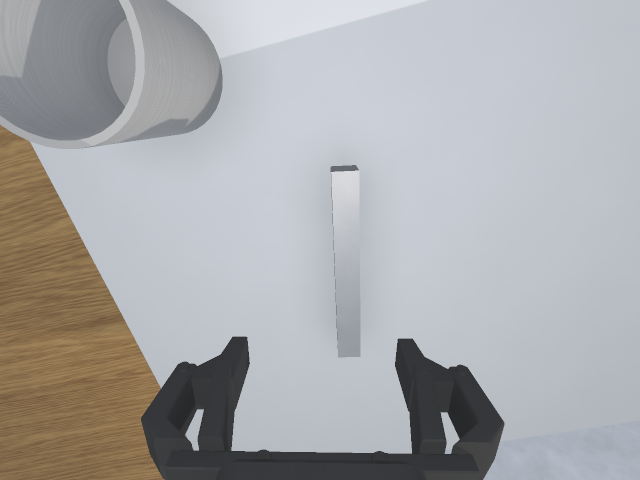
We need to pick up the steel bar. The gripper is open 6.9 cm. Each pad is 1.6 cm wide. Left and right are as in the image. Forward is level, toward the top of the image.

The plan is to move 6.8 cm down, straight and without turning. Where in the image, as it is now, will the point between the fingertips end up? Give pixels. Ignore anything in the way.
(322, 281)

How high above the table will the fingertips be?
5.5 cm

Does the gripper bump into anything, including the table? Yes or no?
No

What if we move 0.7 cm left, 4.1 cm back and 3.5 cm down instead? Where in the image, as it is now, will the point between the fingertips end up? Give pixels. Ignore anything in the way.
(311, 366)

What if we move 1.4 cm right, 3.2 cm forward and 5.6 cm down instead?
(345, 243)
